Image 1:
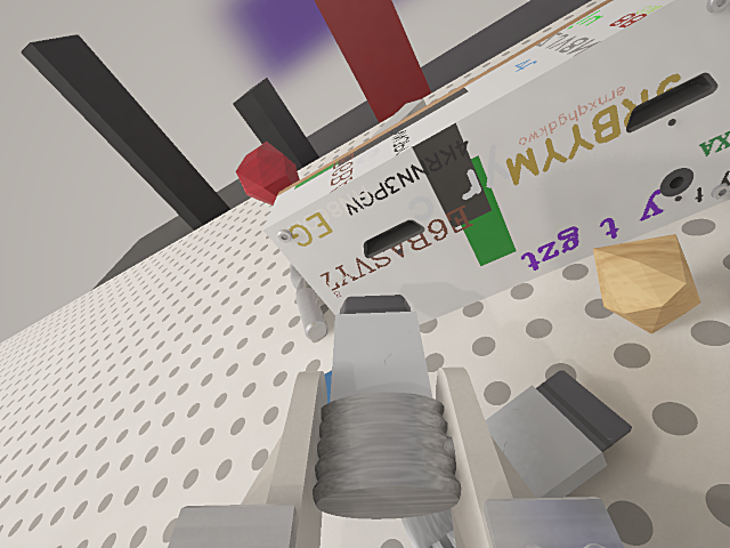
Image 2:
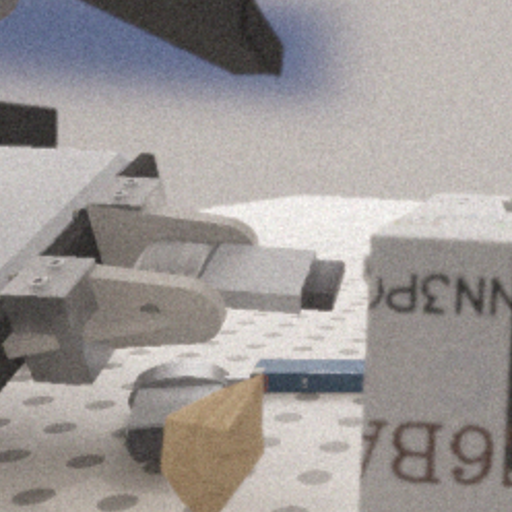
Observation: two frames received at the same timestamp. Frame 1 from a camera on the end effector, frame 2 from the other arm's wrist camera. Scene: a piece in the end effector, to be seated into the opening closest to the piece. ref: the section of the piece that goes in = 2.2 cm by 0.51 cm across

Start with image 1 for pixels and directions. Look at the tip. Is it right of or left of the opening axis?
left
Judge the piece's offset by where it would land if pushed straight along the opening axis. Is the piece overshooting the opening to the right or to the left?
left
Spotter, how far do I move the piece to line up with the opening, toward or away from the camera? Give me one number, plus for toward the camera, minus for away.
+5.7 mm
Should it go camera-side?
Yes.
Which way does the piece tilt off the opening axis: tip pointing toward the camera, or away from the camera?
away
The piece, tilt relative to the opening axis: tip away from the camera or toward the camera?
away
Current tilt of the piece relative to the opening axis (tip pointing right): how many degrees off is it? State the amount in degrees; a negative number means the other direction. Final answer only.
-1
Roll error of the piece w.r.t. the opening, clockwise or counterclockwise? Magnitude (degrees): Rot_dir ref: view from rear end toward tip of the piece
28° clockwise
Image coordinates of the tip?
[374, 301]
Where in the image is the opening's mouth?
[391, 238]
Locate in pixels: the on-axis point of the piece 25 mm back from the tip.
[378, 363]
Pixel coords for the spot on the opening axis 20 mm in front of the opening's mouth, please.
[395, 271]
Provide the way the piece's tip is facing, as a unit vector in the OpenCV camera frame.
[-0.02, -0.57, 0.82]
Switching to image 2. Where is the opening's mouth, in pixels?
[427, 285]
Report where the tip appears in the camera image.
[339, 283]
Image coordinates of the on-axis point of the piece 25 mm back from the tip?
[257, 277]
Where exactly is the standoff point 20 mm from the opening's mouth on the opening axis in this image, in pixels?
[359, 282]
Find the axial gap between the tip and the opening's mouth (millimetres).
27.4
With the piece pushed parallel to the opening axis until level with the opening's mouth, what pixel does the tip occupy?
[429, 287]
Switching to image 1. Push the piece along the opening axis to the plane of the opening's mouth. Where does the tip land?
[372, 253]
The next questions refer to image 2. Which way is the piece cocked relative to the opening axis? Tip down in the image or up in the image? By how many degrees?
1° down
